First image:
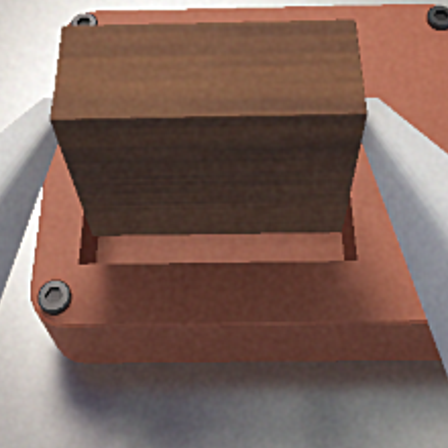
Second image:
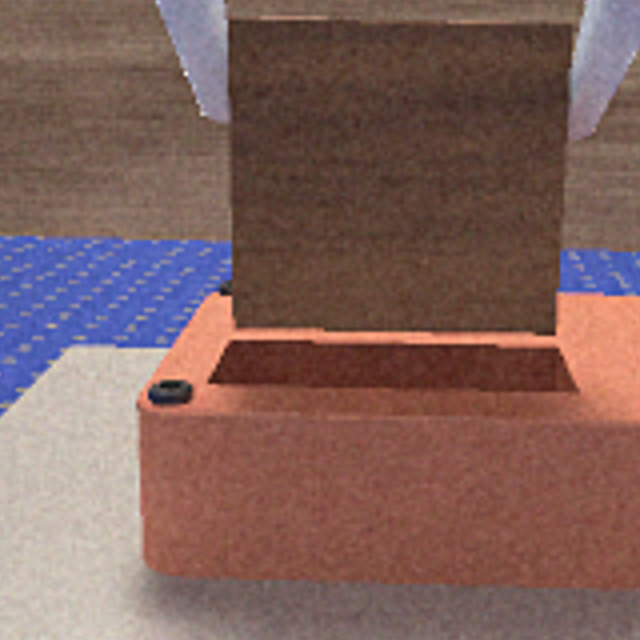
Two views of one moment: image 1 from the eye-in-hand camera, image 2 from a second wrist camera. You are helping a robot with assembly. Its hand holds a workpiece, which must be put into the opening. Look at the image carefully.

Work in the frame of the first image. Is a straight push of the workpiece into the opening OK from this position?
Yes. It's lined up and straight, so slide it straight in.
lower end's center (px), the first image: [216, 192]
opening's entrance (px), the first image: [217, 203]
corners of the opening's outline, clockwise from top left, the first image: [89, 151], [345, 147], [357, 260], [78, 264]
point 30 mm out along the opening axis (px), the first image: [212, 133]
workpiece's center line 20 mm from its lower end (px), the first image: [213, 144]
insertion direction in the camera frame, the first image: [0.03, 0.60, 0.80]
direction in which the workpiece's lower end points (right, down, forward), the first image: [0.04, 0.60, 0.80]
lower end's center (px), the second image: [394, 317]
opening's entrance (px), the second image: [392, 364]
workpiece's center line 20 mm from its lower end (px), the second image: [396, 190]
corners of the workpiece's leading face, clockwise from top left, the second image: [248, 301], [542, 306], [556, 335], [233, 329]
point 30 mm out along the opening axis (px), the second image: [396, 177]
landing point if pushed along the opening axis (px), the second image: [393, 366]
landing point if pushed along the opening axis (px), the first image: [217, 208]
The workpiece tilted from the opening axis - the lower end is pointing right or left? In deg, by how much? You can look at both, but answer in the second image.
0°
